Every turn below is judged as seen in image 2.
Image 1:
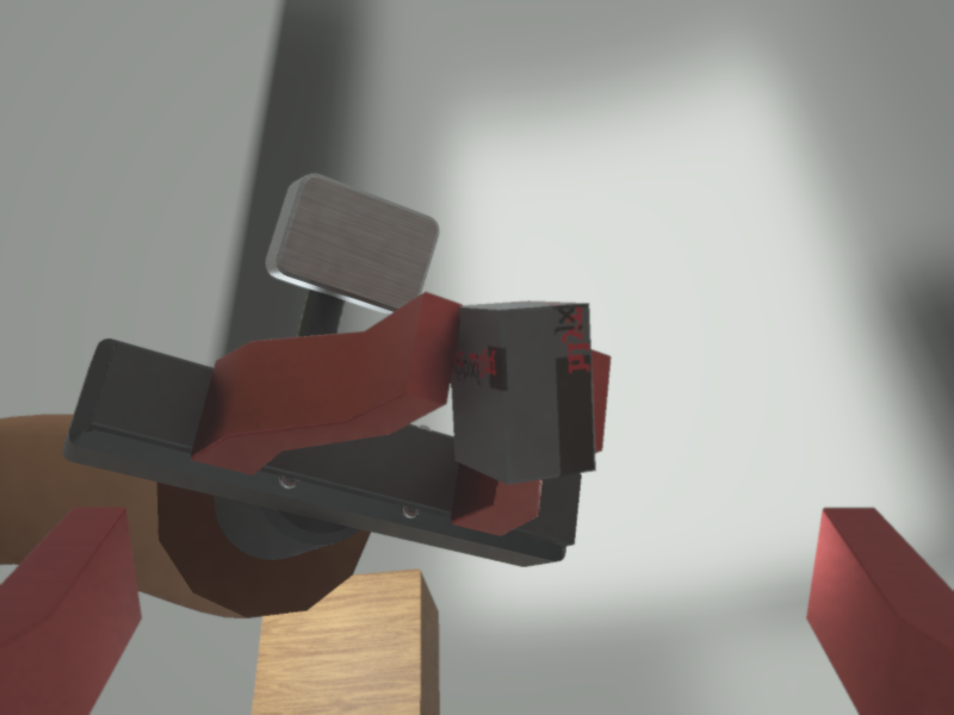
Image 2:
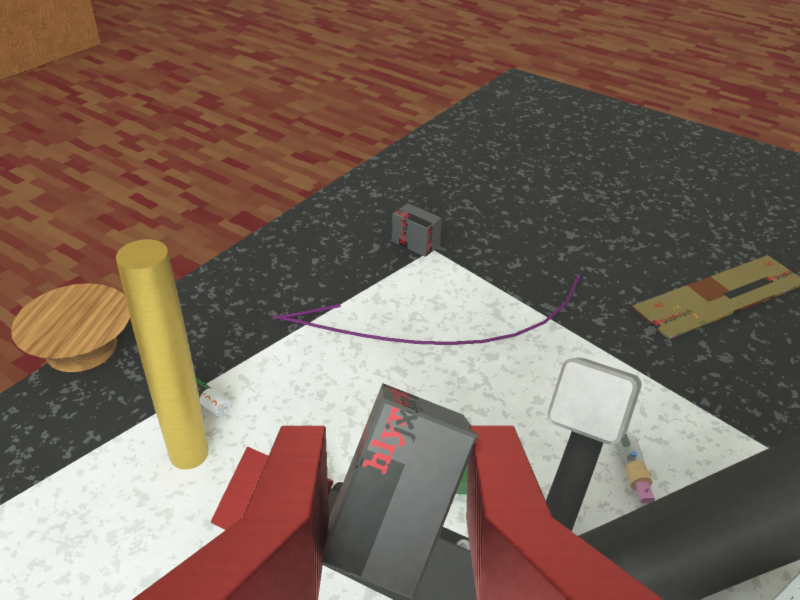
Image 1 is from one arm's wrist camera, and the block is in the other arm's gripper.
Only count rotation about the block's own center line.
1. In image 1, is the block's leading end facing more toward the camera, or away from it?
Toward

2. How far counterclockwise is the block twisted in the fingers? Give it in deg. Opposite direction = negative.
-22
